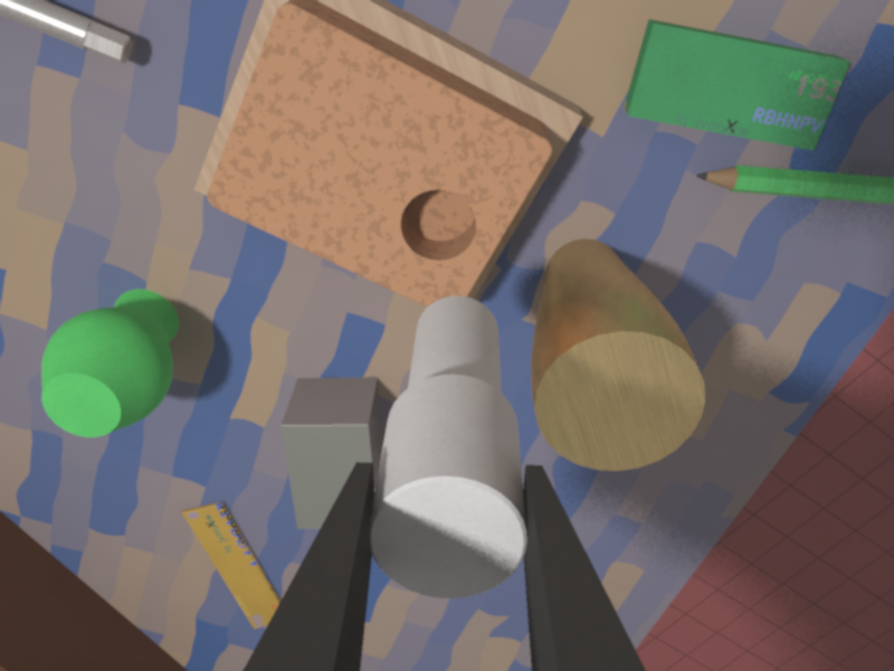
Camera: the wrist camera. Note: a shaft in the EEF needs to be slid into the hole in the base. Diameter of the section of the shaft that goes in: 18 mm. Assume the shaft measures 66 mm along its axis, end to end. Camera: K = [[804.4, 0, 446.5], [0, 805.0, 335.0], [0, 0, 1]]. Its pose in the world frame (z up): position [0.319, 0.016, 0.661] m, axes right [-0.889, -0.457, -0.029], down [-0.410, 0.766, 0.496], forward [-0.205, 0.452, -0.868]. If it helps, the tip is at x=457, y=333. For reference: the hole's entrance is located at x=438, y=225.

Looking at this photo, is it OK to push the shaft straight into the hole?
No. Shift the shaft 6.2 mm left and 8.2 mm closer to the camera. Then guide it straight in.
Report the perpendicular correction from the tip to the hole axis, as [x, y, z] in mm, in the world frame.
[9.0, -5.0, 0.0]
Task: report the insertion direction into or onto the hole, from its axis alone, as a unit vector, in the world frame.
[0.00, 0.00, -1.00]
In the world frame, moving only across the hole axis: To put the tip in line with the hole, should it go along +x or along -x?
+x
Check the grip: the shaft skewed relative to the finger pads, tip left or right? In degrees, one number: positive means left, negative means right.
-1
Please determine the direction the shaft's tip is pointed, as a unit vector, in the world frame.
[-0.02, 0.03, -1.00]
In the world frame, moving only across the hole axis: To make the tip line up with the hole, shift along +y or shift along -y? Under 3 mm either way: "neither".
-y
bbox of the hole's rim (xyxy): [400, 189, 475, 260]
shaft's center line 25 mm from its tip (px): x=454, y=393
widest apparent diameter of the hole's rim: 75 px
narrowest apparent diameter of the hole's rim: 70 px
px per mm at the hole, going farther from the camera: 3.6
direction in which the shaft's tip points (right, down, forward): [0.03, -0.47, 0.88]
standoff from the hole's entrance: 41.2 mm
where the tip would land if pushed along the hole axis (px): x=460, y=256
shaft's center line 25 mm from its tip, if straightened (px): x=455, y=397
